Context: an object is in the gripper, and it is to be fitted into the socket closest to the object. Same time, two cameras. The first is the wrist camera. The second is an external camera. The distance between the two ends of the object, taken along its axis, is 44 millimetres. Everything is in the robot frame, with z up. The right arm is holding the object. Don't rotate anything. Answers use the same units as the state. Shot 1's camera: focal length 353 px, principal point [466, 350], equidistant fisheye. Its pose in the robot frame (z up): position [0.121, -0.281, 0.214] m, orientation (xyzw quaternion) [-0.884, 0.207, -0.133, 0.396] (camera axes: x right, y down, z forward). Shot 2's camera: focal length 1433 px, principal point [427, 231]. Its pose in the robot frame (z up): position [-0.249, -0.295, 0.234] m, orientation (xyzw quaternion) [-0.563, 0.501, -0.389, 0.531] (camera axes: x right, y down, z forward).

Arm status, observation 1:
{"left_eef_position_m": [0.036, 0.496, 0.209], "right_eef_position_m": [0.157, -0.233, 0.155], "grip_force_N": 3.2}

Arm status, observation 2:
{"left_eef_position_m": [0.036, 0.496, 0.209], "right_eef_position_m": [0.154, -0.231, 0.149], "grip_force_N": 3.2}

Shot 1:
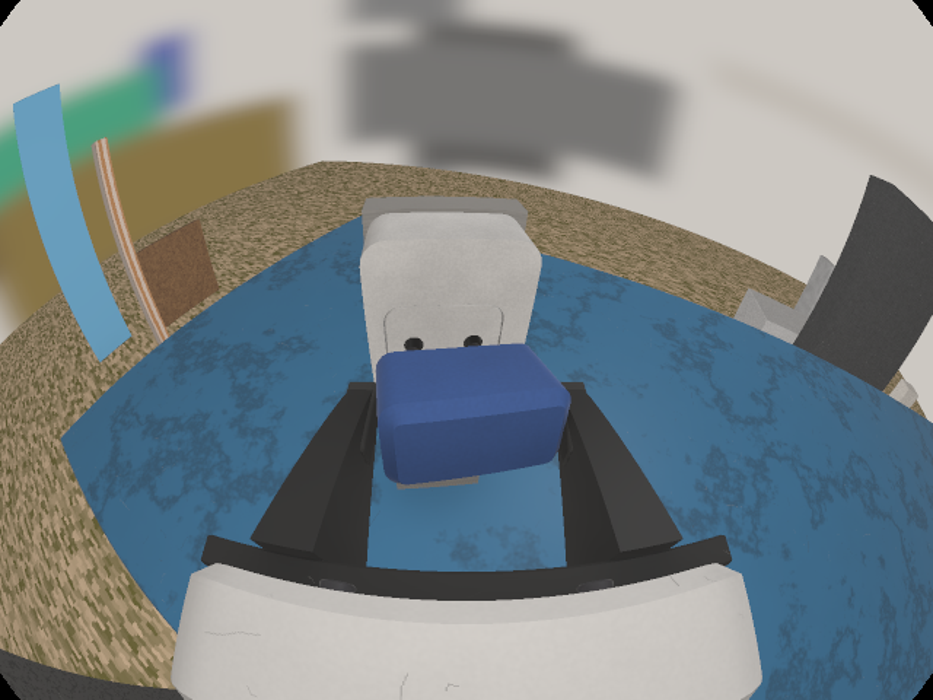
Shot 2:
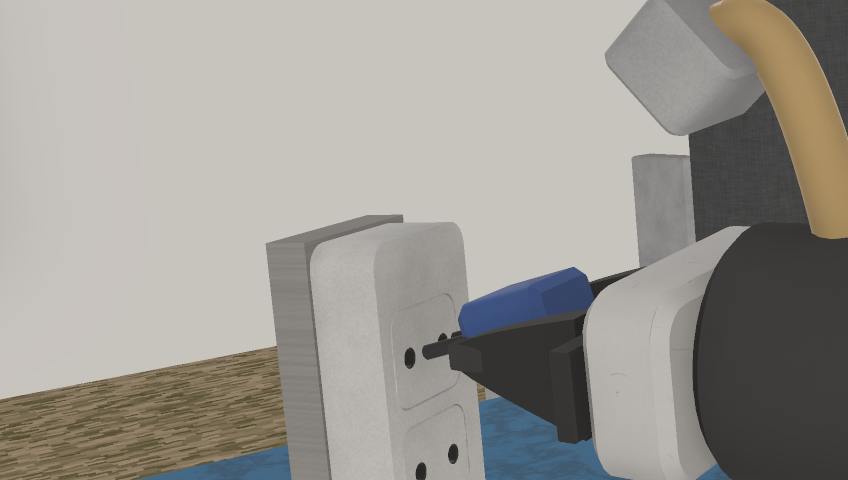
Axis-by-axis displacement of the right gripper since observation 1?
[-0.003, 0.002, -0.006]
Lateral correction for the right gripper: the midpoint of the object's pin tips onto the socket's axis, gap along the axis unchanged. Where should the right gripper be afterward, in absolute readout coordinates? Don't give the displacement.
[0.155, -0.231, 0.147]
